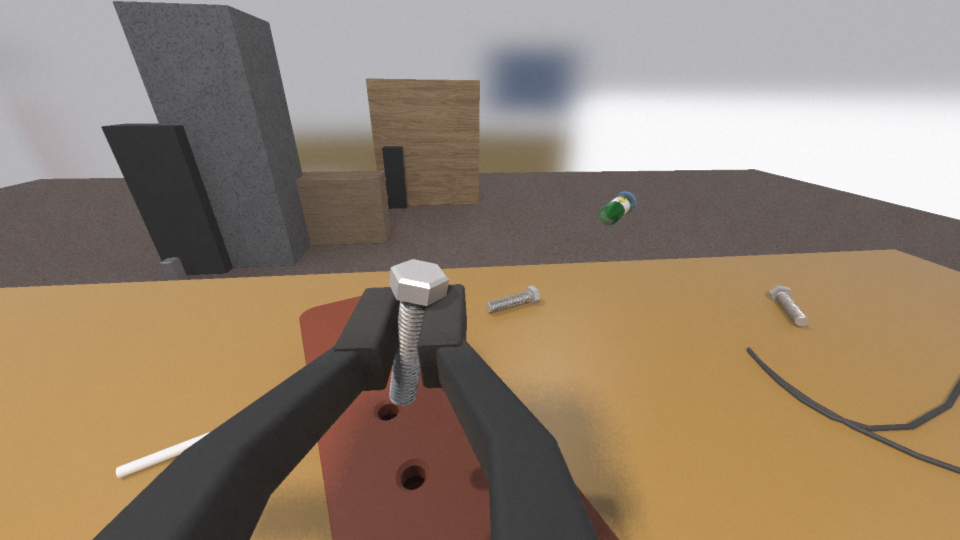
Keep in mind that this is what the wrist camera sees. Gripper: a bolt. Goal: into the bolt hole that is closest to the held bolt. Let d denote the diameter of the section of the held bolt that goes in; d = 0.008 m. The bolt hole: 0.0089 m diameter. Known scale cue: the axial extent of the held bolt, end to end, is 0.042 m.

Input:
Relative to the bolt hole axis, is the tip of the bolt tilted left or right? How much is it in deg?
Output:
11° left
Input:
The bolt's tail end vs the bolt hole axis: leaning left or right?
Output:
right
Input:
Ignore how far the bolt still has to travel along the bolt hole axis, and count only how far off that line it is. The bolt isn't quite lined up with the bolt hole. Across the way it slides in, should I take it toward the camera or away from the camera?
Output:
away
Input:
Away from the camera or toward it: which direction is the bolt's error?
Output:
Toward the camera.
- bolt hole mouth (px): (413, 474)
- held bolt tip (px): (402, 395)
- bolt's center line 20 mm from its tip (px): (410, 341)
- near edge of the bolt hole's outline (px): (414, 486)
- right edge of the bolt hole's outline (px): (425, 471)
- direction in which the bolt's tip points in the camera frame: [-0.20, 0.88, 0.43]
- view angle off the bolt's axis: 43°
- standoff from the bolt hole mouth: 40.5 mm
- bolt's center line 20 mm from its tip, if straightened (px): (395, 341)
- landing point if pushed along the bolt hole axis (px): (413, 480)
